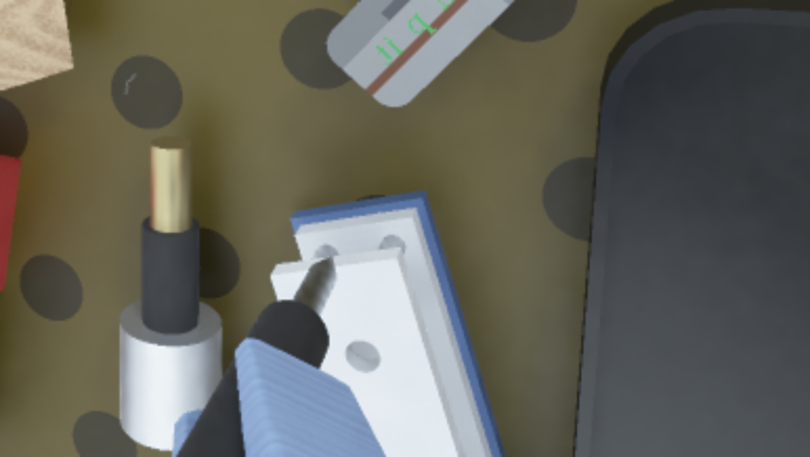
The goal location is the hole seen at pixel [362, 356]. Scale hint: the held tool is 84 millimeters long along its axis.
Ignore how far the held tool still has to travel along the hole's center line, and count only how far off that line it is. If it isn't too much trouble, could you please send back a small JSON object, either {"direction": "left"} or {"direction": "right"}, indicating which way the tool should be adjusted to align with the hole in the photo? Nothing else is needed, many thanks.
{"direction": "right"}
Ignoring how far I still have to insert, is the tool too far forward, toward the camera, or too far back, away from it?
It's too far forward.
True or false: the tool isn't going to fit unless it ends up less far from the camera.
False
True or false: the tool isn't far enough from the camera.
True
